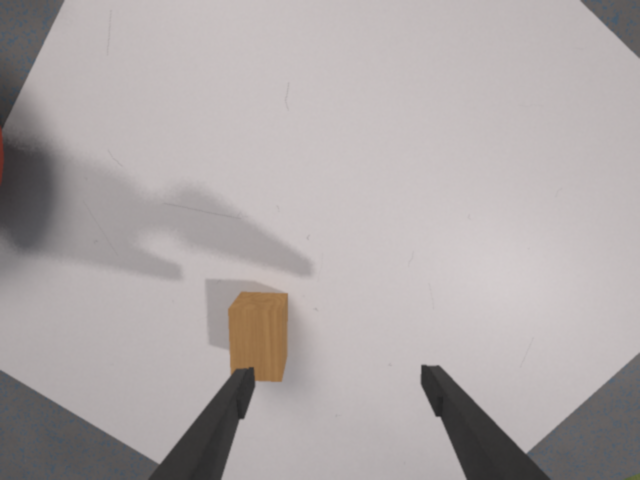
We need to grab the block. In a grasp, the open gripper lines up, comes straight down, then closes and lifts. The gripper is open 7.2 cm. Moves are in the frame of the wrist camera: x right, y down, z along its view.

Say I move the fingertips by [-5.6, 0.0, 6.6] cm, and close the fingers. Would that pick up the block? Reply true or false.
true

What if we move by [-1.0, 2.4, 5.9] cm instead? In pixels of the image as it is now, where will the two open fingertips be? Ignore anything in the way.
[259, 369] and [372, 368]

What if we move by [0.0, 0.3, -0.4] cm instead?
[253, 388] and [423, 386]
